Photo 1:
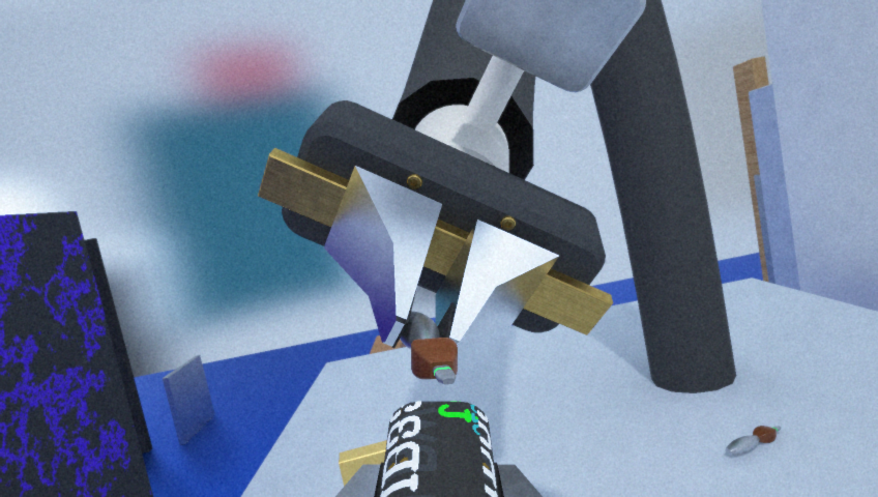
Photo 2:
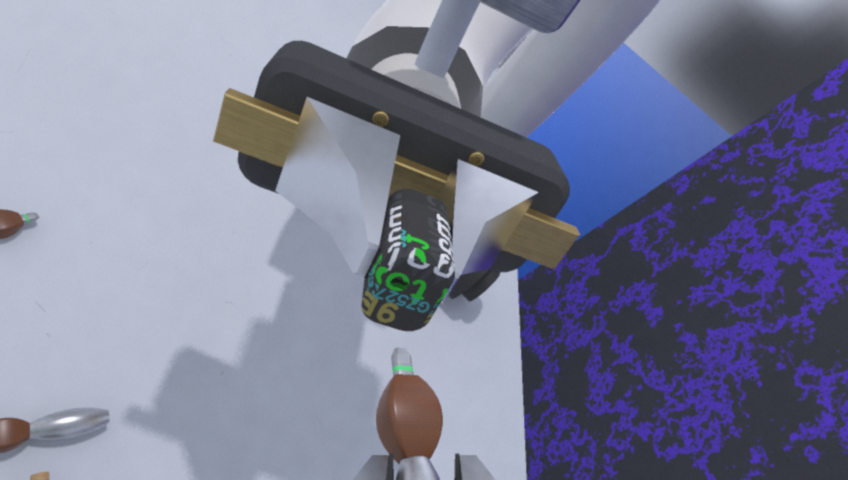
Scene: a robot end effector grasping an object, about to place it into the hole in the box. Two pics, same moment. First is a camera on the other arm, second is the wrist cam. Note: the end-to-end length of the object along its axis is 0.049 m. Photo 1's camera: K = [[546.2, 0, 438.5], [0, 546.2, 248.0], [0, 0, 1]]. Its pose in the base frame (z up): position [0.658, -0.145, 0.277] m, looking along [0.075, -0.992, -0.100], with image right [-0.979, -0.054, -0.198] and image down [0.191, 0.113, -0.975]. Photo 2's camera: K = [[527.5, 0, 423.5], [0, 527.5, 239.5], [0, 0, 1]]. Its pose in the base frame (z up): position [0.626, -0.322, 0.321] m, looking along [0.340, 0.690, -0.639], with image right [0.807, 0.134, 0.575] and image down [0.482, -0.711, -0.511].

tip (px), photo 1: (448, 381)
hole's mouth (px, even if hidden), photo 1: (455, 439)
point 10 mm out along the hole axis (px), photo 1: (454, 405)
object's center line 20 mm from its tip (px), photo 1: (429, 350)
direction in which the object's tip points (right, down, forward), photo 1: [0.23, 0.16, -0.96]
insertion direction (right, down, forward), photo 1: [0.00, 0.37, -0.93]
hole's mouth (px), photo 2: (399, 284)
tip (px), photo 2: (400, 349)
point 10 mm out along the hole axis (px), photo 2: (399, 312)
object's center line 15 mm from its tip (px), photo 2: (409, 418)
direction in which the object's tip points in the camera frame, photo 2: [-0.15, -0.75, 0.64]
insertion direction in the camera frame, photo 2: [-0.02, -0.55, 0.83]
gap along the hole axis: 20.2 mm
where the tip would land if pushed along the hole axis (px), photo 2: (401, 289)
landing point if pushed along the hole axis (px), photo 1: (450, 444)

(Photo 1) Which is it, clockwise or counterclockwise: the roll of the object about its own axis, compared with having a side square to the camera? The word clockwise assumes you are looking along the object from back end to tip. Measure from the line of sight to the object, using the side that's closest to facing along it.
counterclockwise

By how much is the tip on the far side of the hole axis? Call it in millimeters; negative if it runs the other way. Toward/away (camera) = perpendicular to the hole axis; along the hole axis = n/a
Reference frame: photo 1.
1.2

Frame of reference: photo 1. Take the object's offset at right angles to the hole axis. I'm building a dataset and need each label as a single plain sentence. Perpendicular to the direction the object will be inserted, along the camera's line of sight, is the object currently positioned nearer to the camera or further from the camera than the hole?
It is positioned further from the camera.

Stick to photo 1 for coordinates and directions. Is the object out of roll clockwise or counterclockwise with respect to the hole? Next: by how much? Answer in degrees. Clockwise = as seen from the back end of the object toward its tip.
1° counterclockwise

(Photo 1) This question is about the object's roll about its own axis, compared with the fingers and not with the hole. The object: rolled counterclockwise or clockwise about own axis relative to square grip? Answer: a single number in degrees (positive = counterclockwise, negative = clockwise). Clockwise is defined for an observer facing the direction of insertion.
-24

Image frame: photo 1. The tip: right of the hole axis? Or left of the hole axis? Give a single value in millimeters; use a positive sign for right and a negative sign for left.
-1.0

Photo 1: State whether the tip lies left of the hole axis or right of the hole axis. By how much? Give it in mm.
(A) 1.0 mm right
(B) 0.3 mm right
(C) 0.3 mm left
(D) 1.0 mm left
D

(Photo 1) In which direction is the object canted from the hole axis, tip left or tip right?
right

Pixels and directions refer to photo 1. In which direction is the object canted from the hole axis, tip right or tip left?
right

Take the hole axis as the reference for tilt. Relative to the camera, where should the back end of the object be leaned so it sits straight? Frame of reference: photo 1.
Toward the camera

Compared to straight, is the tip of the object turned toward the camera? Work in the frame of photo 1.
Yes

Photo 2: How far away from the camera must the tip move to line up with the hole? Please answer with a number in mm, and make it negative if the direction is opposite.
-1.5

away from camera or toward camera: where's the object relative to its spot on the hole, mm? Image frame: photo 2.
away from camera, 1.5 mm
